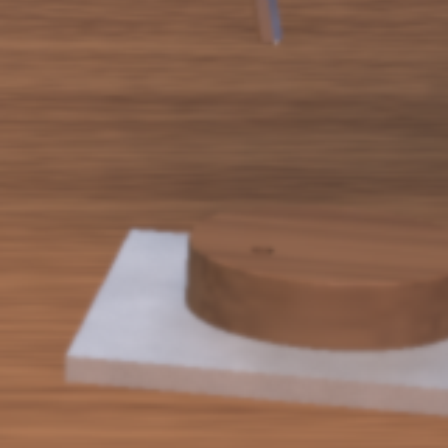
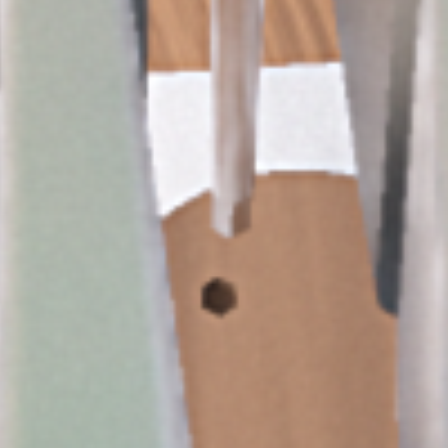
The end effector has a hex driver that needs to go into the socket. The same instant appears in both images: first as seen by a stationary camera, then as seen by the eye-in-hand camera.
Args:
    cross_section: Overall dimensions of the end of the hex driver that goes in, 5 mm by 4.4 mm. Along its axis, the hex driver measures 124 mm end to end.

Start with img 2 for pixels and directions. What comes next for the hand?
Swing the hex driver's back end 11° toward the bottom of the picture, pivoting on its lower end. Turn it 5° anticlockwise, as seen from its back end. Shift the hex driver 0.7 mm toward the bottom of the picture. Then guide it straight in.
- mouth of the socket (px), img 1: (262, 250)
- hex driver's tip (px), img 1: (270, 41)
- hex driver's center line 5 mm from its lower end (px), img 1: (266, 17)
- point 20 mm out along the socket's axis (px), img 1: (267, 156)
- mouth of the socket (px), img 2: (218, 296)
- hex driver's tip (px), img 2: (231, 218)
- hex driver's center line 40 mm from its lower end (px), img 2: (235, 52)
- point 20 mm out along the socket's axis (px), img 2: (224, 266)
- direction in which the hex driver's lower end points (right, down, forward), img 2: [0.04, 0.59, 0.81]
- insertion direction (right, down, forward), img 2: [0.02, 0.42, 0.91]
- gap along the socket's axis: 43.9 mm
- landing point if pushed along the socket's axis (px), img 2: (218, 291)
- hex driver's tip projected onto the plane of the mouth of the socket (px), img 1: (258, 250)
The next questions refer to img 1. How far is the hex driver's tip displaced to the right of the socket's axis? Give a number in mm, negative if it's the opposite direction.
-0.7
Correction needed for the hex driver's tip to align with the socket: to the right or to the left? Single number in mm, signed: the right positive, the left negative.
0.7
